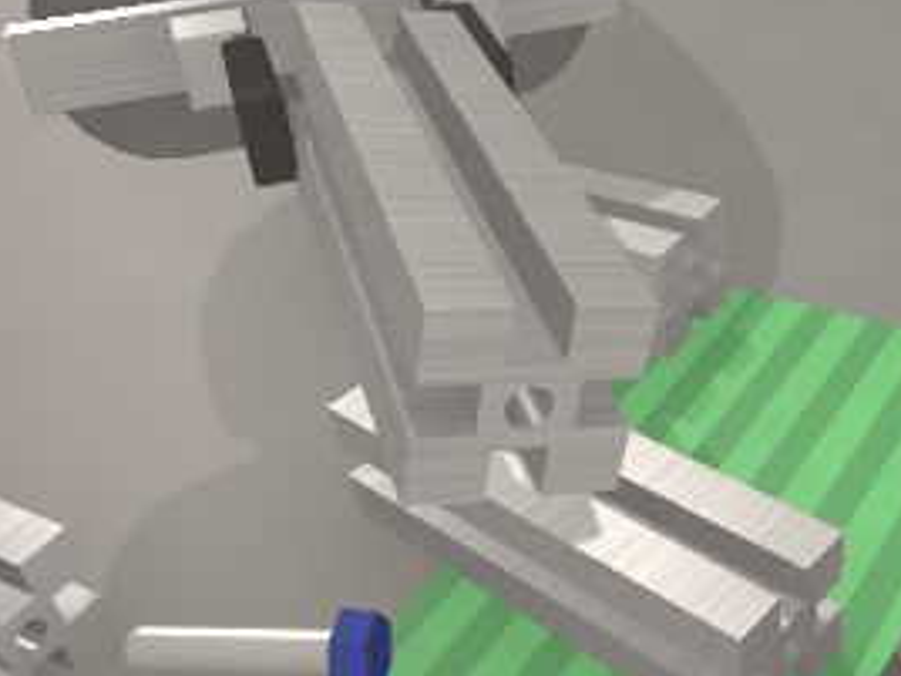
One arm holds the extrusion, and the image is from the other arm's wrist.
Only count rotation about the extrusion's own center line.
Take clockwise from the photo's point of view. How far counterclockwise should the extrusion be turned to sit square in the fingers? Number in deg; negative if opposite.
13
